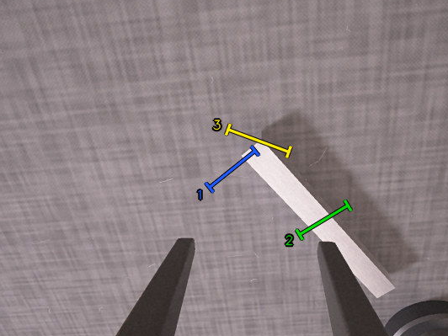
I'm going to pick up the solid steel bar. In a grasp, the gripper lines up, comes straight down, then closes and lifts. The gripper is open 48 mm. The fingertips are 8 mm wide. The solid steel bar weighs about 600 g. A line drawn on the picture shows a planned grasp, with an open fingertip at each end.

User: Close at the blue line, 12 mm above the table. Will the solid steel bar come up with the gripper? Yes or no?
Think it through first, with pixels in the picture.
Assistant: Open fingertips: (209, 187) and (255, 150)
Way in: a finger hits the solid steel bar at (258, 157).
Answer: No
